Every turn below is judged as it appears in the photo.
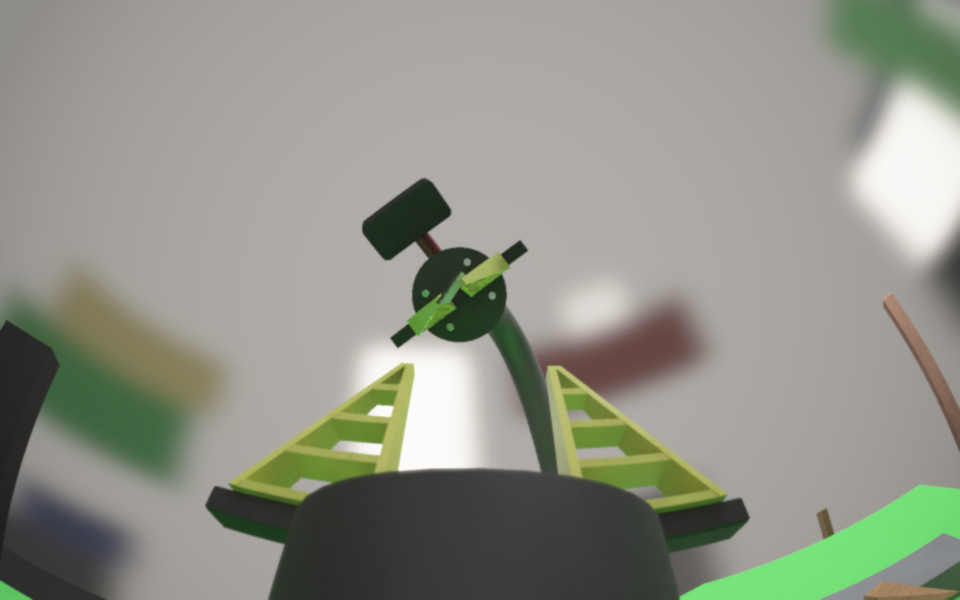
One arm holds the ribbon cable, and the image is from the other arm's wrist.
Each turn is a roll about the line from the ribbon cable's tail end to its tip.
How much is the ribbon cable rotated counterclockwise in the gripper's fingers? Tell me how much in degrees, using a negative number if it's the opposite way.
19
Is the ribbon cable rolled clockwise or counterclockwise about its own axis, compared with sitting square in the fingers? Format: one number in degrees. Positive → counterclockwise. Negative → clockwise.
19
